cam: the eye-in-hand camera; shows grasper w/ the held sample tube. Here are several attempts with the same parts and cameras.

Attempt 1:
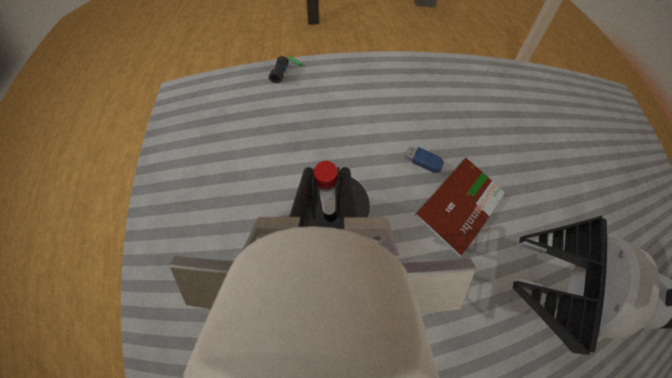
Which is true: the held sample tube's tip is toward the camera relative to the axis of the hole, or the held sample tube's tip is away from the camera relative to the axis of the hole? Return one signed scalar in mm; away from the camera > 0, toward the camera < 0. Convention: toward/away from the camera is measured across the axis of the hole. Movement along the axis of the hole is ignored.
-1.4
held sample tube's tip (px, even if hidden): (329,208)
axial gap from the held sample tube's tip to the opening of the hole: 19.0 mm

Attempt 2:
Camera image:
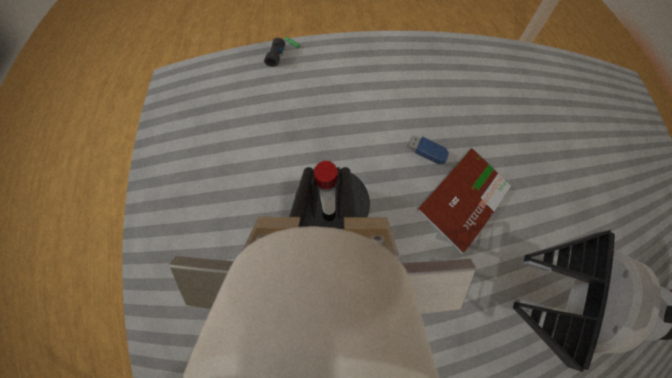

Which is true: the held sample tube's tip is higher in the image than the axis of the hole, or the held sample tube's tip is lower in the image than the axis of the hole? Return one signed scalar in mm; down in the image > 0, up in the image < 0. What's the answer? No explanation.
-1.9
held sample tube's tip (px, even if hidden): (329,208)

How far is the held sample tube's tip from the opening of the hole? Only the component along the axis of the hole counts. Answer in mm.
Unclear when looking along the axis: about 2 to 25 mm. A side view would help.

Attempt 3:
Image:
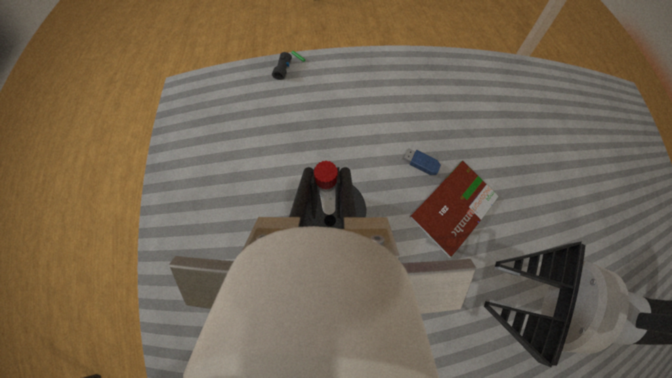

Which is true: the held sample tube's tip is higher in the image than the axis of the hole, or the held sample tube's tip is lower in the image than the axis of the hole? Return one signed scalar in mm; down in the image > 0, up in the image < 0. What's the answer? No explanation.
0.0
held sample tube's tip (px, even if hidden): (329,208)

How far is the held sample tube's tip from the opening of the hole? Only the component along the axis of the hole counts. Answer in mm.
Unclear when looking along the axis: about 31 to 57 mm. A side view would help.

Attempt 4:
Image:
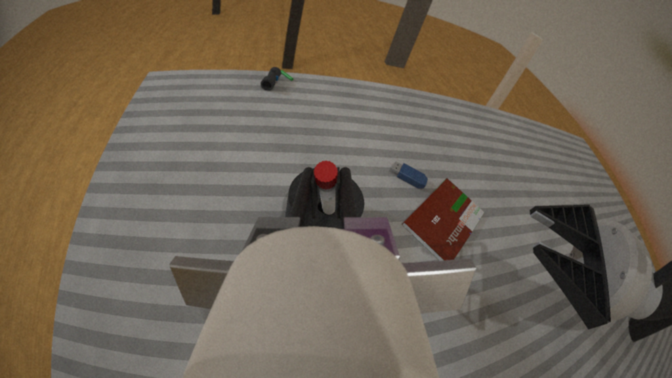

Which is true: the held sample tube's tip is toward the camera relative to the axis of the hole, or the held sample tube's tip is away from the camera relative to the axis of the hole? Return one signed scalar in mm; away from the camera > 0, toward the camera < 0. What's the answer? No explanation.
-1.4
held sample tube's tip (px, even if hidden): (329,208)
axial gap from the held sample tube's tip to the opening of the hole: 1.8 mm

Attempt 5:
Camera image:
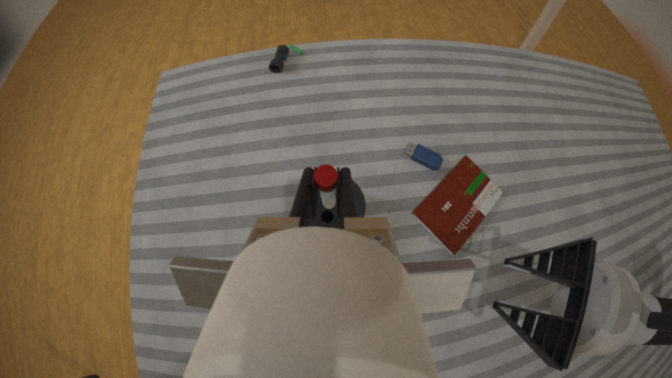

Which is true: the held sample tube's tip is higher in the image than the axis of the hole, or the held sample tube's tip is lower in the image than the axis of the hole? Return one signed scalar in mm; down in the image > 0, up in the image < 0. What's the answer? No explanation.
-4.2
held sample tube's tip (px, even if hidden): (329,202)

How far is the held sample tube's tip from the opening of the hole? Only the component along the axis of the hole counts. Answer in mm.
Unclear when looking along the axis: about 18 to 42 mm. A side view would help.

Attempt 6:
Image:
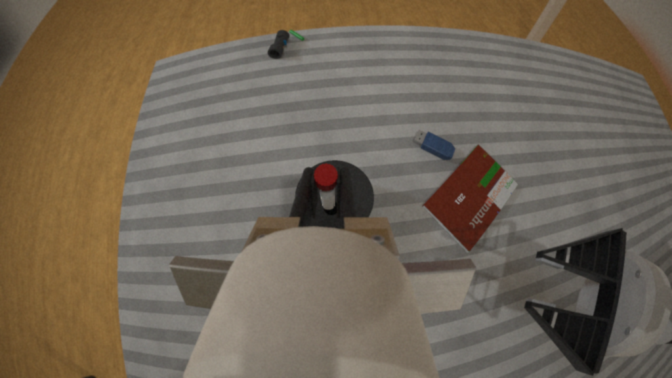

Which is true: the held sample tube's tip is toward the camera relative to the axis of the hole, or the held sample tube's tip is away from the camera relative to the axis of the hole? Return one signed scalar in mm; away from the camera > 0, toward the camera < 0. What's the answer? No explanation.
3.5
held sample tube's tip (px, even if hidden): (328,203)

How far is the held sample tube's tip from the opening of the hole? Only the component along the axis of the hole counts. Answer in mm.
Unclear from this far: about 0 to 14 mm. A closer look would help.
